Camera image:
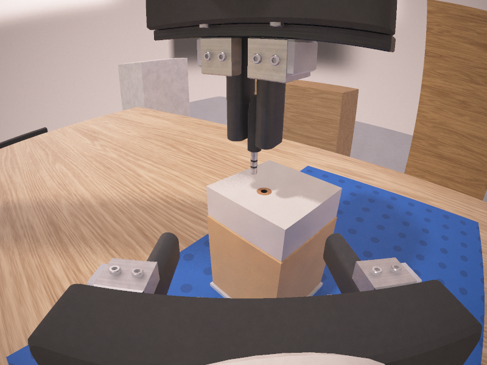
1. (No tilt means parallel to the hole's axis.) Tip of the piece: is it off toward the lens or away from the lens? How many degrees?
Away from the lens, 4°

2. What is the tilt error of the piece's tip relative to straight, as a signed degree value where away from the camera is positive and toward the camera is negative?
+4°

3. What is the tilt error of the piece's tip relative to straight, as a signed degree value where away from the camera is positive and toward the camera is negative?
+4°

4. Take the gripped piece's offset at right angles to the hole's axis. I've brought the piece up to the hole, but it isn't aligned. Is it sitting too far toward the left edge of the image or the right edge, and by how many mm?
The left edge, 5.9 mm

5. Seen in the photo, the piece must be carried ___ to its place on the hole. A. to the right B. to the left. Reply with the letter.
A
